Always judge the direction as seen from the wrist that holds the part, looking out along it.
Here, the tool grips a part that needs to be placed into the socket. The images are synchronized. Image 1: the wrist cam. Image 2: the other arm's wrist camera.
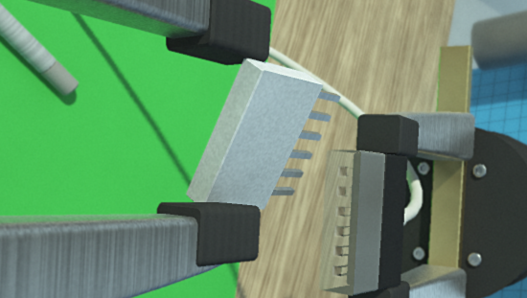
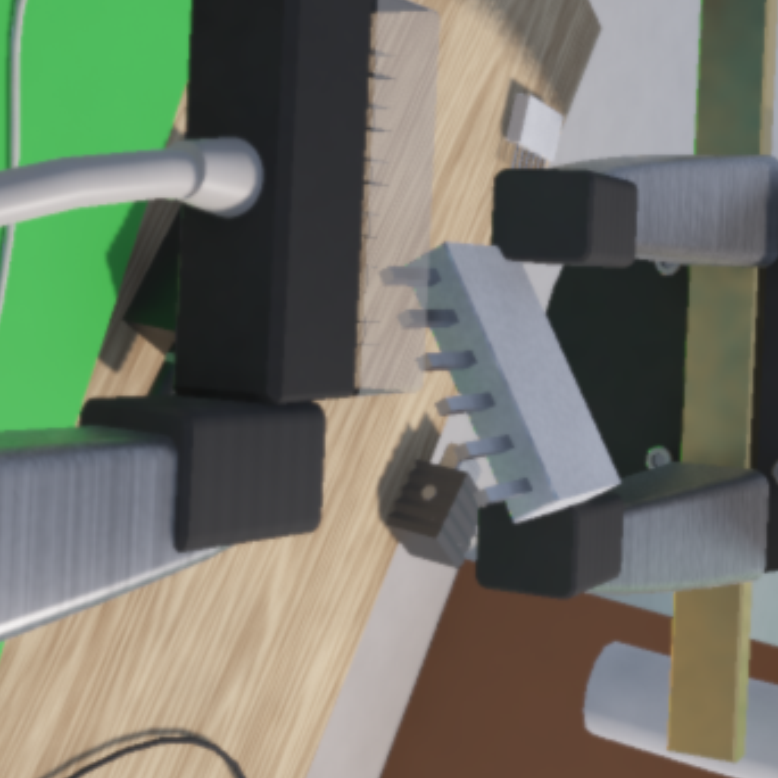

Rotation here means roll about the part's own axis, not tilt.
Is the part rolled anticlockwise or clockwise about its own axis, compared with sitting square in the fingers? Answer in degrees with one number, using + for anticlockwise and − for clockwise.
-29
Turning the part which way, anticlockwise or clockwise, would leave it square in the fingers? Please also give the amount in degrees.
anticlockwise, 29°
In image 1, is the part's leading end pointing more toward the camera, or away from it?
away
